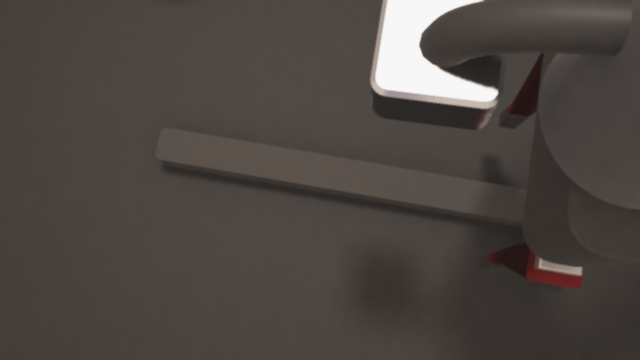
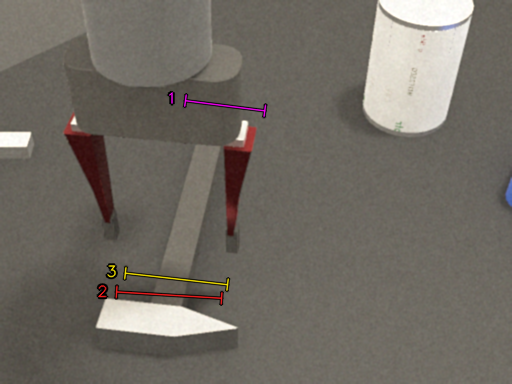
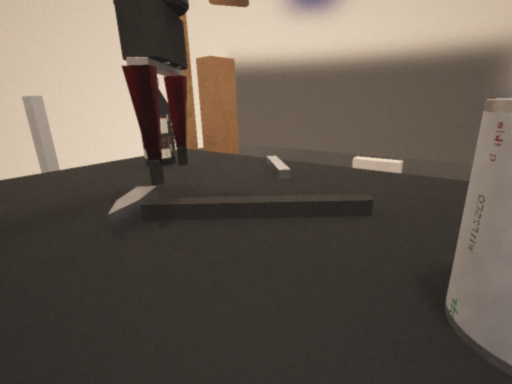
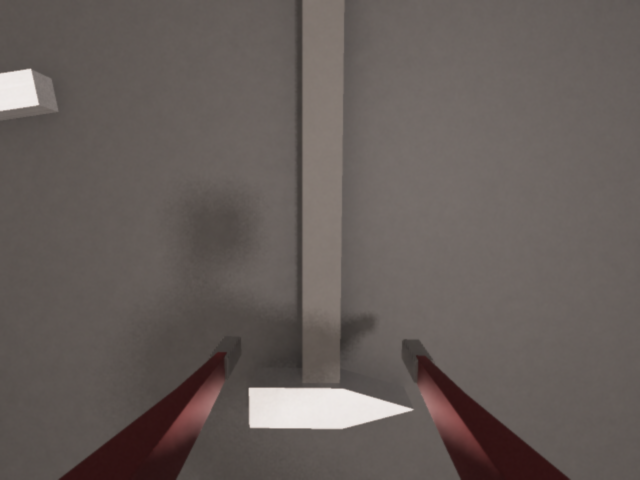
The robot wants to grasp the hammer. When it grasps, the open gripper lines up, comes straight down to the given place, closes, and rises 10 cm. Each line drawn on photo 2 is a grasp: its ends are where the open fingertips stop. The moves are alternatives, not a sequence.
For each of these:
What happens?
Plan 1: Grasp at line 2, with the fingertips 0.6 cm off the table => It's held firmly, and lifts cleanly.
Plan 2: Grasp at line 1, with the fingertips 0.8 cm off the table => It swings in the fingers, since they grip too far from its center of mass.
